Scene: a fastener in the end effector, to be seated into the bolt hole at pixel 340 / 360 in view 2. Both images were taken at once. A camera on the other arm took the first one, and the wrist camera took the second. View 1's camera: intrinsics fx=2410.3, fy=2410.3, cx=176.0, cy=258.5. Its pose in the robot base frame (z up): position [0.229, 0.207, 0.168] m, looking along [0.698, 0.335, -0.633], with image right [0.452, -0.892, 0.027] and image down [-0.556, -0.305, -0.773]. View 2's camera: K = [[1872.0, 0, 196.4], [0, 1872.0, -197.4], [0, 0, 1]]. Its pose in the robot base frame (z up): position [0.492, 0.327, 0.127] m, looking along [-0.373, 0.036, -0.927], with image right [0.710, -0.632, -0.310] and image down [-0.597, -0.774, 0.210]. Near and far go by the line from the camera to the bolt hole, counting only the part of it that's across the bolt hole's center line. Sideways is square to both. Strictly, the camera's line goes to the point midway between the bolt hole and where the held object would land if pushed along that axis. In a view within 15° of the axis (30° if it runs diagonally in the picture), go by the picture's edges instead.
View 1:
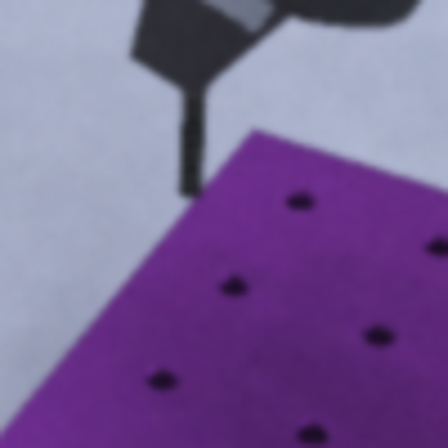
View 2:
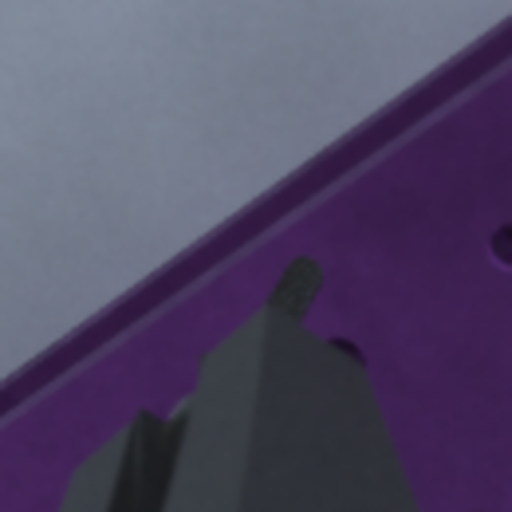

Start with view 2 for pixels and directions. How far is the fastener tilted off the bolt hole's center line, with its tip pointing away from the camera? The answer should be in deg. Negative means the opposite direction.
0

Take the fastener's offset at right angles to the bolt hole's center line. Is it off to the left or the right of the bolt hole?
left

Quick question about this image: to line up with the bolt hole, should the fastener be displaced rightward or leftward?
It should be displaced rightward.

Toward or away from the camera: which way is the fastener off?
Toward the camera

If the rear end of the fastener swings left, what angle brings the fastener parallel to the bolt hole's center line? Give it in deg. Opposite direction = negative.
0

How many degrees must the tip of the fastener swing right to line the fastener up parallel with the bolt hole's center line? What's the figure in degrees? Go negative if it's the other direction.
0

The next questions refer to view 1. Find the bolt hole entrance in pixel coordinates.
[234, 285]

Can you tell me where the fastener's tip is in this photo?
[190, 192]

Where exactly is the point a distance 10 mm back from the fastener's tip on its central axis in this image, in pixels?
[193, 121]

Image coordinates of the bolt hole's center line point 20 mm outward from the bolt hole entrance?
[242, 141]

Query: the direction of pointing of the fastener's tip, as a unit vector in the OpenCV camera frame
[-0.03, 0.77, 0.63]

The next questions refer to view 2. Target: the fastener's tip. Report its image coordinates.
[305, 273]

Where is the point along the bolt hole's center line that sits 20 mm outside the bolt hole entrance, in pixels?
[272, 499]

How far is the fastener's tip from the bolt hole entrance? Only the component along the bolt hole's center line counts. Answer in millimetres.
6.0 mm

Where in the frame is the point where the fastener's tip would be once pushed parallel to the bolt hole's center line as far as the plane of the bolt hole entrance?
[325, 239]

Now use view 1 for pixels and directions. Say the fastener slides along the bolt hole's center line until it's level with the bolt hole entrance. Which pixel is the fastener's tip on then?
[188, 234]

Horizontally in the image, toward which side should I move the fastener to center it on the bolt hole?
The right.

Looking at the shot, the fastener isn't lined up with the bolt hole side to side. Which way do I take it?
Right

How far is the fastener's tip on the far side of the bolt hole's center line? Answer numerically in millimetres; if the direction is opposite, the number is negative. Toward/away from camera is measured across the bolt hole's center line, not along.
8.8

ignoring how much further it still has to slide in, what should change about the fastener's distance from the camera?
make it closer
